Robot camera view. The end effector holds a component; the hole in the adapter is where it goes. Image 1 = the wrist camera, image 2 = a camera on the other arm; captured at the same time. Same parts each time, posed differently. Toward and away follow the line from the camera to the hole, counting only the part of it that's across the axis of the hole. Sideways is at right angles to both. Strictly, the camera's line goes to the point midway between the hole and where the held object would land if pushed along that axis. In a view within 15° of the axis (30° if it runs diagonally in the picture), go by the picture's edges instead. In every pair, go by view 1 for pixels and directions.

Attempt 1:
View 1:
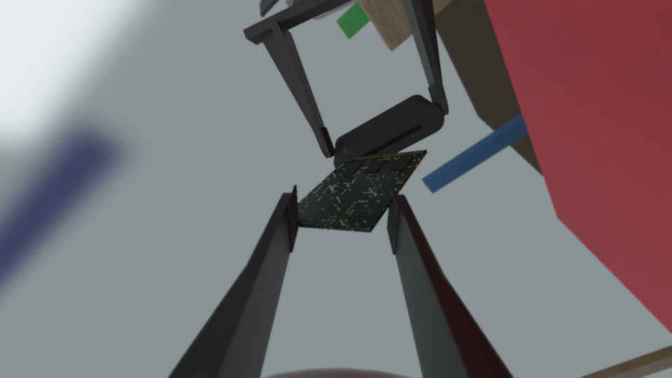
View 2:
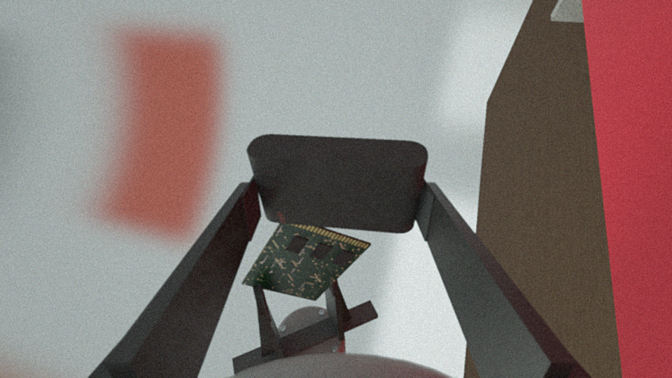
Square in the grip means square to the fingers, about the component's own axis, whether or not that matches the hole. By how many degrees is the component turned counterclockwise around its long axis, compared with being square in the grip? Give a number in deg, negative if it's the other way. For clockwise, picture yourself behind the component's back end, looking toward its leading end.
23
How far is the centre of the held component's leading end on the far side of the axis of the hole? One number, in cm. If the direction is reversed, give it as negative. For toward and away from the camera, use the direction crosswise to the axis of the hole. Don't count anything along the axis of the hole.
0.05
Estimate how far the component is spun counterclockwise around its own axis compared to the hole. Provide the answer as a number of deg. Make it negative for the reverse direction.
-11
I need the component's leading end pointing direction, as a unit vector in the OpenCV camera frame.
[0.51, -0.52, 0.68]

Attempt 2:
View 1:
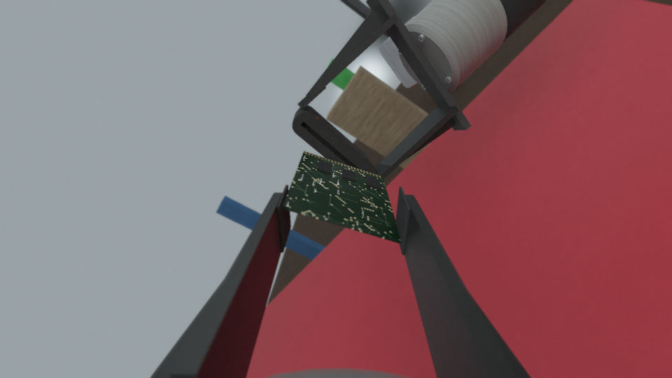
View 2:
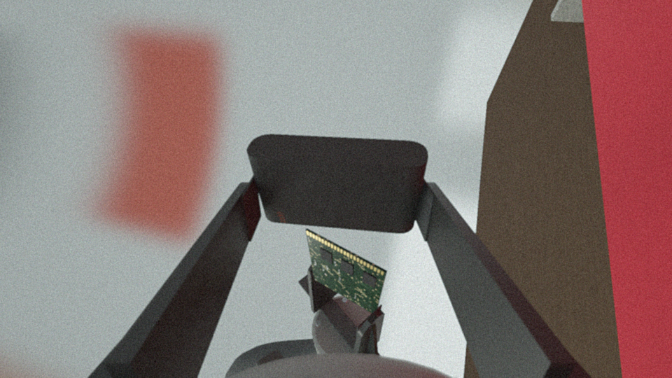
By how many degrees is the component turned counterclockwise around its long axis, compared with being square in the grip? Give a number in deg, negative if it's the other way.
-18
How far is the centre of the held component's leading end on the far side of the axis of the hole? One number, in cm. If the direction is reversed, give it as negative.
0.53
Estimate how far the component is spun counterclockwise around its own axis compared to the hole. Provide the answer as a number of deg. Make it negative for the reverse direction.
23
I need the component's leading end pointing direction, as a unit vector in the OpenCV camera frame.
[0.02, -0.43, 0.90]

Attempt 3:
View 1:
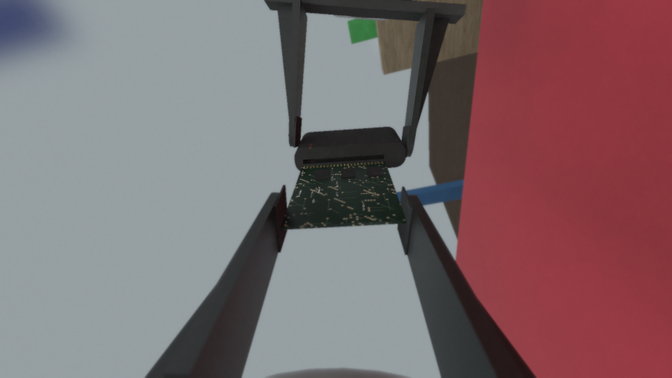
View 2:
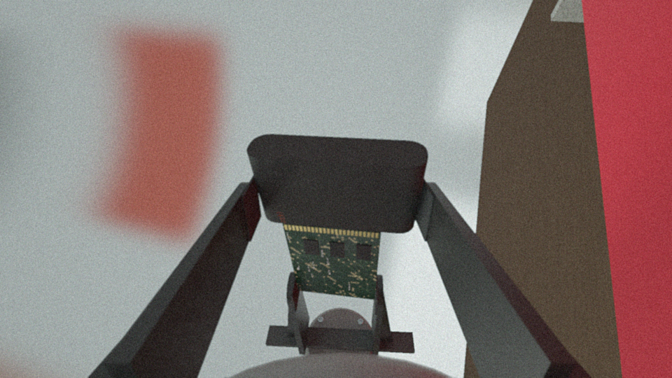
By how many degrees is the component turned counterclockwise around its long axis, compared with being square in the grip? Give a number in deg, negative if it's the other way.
5
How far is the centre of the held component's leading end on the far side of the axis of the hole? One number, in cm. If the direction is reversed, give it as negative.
0.00
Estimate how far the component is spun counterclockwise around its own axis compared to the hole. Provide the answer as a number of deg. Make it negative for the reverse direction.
0
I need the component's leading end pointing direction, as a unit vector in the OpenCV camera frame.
[0.02, -0.43, 0.90]
